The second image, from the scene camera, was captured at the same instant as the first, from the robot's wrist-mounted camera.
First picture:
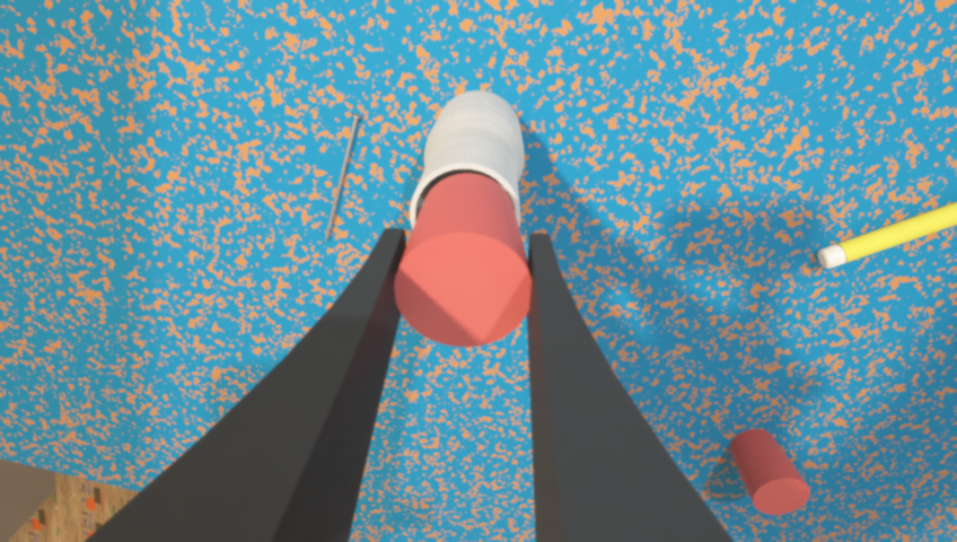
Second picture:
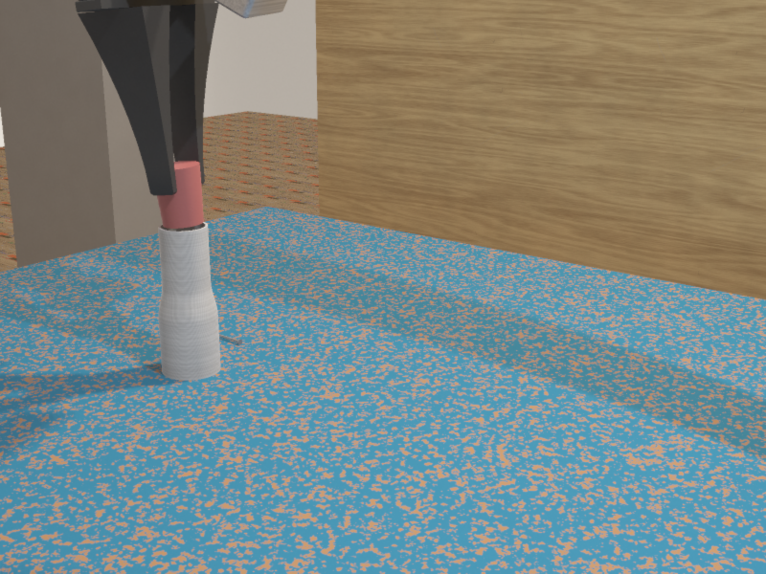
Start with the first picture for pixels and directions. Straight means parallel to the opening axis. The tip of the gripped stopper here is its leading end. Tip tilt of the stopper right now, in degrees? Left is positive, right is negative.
+2°
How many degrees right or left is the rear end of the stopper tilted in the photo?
2° right.
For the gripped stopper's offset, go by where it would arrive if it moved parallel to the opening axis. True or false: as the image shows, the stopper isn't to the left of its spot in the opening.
True
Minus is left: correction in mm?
-0.8 mm
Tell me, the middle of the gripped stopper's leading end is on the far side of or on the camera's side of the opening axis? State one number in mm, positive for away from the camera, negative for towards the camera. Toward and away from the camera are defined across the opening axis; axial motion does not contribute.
-1.1
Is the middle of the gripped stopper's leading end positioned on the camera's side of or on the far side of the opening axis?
Camera's side
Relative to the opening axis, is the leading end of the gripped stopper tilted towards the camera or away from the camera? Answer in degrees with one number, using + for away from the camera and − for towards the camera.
-4
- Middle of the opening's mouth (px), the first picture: [465, 217]
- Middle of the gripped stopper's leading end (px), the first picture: [468, 217]
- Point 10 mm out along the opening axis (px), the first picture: [463, 231]
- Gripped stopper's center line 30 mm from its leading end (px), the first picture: [464, 272]
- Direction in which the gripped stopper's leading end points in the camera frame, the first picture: [0.01, -0.53, 0.85]
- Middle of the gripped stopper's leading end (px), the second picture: [183, 223]
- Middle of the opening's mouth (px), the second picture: [183, 225]
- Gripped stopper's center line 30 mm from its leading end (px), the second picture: [177, 178]
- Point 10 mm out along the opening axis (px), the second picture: [182, 211]
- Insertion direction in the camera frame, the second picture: [0.00, 0.96, 0.29]
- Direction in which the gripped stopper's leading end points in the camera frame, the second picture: [0.07, 0.95, 0.29]
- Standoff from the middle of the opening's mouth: 2.0 mm
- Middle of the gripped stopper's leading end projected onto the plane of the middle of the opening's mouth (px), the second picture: [183, 226]
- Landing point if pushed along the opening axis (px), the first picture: [468, 214]
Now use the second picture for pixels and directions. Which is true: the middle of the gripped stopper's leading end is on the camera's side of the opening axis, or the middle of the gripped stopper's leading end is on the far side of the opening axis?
Camera's side
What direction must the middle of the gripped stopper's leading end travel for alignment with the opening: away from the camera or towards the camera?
Away
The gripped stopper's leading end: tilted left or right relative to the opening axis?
Right
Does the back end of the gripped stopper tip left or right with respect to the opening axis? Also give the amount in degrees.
Left, 4 degrees
